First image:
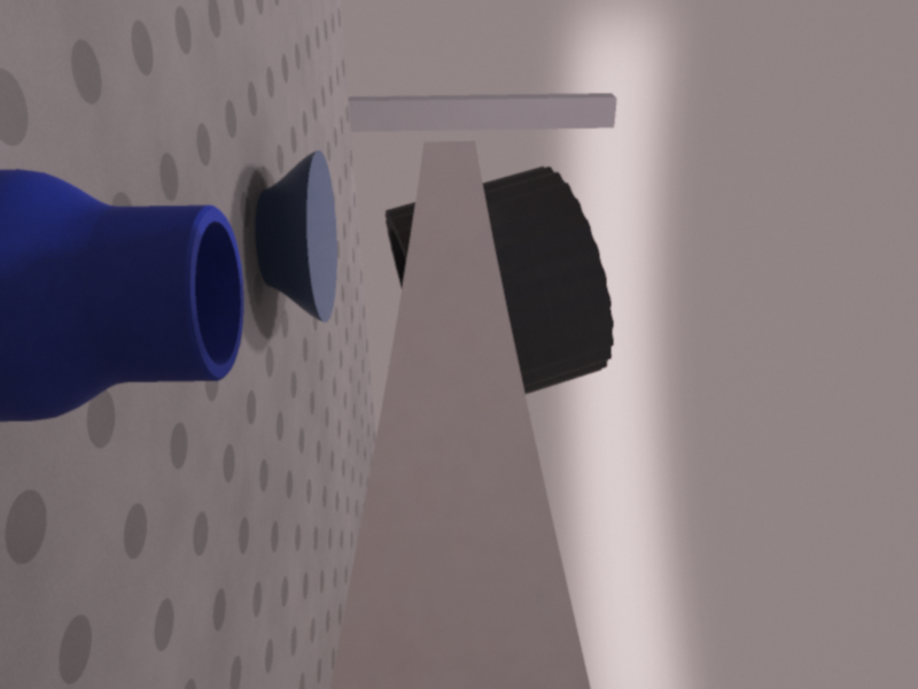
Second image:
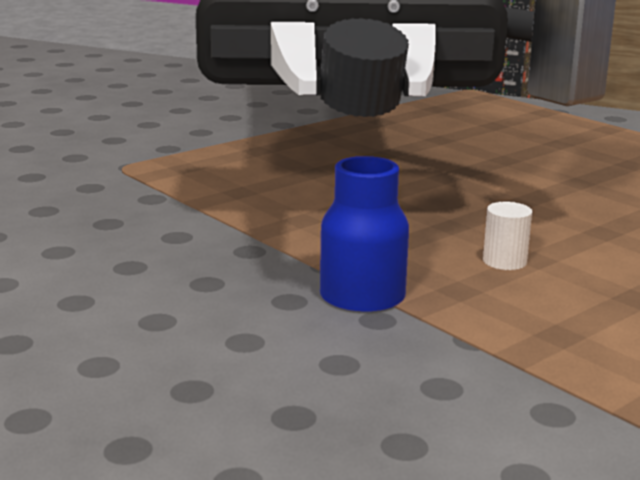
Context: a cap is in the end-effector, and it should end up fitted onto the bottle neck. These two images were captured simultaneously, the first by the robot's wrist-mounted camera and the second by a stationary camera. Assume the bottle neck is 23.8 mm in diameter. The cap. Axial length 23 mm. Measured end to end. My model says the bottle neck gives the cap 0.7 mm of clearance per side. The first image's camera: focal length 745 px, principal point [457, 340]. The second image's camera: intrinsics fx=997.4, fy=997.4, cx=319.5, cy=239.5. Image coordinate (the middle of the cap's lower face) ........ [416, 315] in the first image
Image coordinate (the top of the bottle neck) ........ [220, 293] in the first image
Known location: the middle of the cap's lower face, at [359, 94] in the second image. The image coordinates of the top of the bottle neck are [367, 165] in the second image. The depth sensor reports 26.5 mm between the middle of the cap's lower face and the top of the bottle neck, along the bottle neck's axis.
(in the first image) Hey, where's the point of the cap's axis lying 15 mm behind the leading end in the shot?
[518, 285]
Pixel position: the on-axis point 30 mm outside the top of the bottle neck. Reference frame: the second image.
[370, 86]
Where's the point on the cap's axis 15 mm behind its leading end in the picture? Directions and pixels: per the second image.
[364, 58]
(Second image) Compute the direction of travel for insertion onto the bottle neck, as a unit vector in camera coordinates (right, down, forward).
[-0.02, 0.92, 0.38]
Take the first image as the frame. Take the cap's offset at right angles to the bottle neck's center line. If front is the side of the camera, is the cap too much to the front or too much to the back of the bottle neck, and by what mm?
Too much to the back, 2 mm.
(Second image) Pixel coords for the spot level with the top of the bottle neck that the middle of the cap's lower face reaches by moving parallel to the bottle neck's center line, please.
[357, 164]
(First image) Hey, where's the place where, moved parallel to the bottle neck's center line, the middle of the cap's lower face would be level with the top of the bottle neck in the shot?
[225, 318]
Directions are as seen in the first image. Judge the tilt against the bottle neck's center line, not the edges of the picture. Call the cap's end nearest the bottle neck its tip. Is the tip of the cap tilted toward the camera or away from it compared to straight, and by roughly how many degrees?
Toward the camera, 8°
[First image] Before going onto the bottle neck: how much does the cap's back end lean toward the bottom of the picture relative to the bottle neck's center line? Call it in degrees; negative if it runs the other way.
-16
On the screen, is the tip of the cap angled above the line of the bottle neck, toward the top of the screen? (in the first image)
No
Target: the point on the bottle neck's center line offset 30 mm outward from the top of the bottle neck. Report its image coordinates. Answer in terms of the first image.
[440, 290]
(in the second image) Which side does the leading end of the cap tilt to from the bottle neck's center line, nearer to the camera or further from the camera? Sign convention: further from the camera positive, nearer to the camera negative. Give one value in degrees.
17
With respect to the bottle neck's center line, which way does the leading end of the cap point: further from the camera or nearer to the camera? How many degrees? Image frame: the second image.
17° further
